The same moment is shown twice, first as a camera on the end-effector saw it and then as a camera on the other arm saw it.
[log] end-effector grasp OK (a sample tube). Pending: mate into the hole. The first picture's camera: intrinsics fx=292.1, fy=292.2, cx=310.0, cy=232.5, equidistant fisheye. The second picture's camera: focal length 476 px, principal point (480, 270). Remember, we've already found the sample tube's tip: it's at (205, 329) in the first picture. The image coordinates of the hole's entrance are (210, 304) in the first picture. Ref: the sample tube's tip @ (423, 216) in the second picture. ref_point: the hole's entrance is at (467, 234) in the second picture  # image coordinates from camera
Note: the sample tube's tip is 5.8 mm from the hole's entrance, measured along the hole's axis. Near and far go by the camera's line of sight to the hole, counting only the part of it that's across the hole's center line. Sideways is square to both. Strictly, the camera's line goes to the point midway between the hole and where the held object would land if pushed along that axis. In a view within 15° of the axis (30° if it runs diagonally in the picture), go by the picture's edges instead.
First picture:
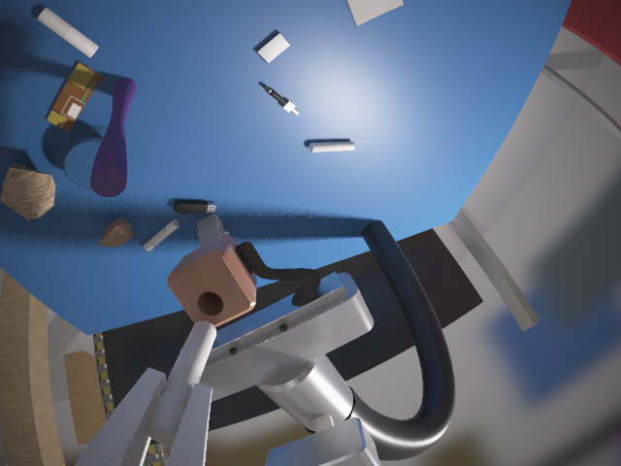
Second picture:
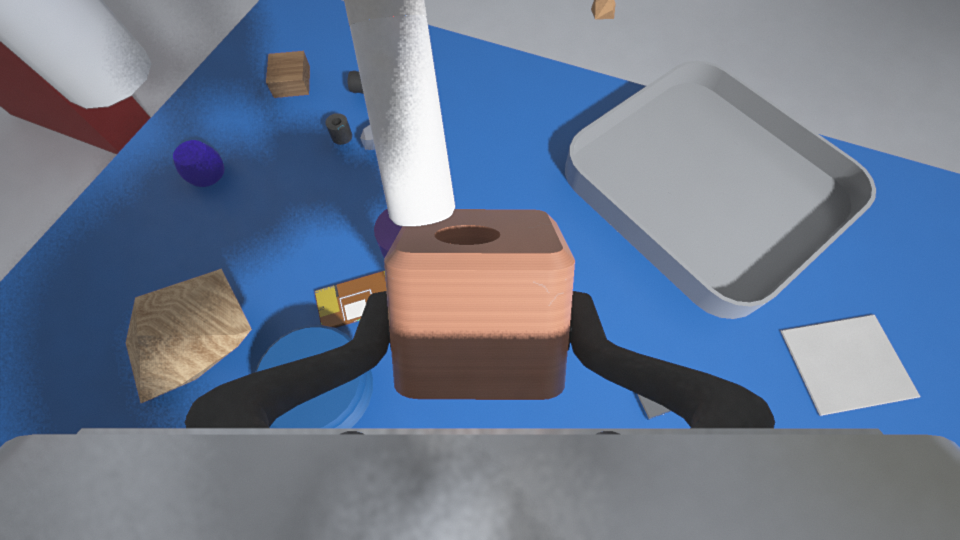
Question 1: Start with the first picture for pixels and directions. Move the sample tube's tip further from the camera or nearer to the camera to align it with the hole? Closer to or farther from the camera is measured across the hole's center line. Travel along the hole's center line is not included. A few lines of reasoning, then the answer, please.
The first picture: tip at (205, 329), hole at (210, 304)
The second picture: tip at (423, 216), hole at (467, 234)
Let g be the gap along the axis, d the offset away from the first picture's camera, and s the offset to the right in the first picture
s ≈ 1.8 mm
In the first picture it looks 12.4 mm out along the axis: 0.5 g + 0.86 d - 0.01 s = 12.4
In the second picture it looks 3.2 mm out along the axis: 0.95 g - 0.18 d - 0.24 s = 3.2
Solving: g = 5.9 mm, d = 11.0 mm
Answer: Nearer
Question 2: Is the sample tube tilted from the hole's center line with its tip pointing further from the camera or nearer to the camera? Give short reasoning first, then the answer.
Tip at (205, 329)
50 mm back along its center line: (170, 411)
If it were straight, that would be at (182, 406)
The difference has a component of 9.3 px further from the camera
At about 1.69 px/mm, that's 9.3 / 1.69 = 5.5 mm
Its rear end leans asin(5.5 / 50) = 6° that way, so its tip points nearer to the camera
Answer: Nearer
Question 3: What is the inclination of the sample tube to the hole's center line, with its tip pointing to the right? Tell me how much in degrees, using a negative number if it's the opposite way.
+4
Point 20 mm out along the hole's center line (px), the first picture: (202, 326)
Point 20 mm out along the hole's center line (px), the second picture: (466, 128)
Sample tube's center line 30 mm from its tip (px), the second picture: (389, 25)
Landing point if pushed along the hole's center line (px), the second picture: (424, 248)
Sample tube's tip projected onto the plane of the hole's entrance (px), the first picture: (207, 323)
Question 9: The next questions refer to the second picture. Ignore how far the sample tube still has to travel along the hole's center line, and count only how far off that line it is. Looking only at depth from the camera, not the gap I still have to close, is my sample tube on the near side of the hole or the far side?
It's on the near side.
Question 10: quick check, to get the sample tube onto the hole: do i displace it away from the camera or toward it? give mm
away from the camera, 7.6 mm
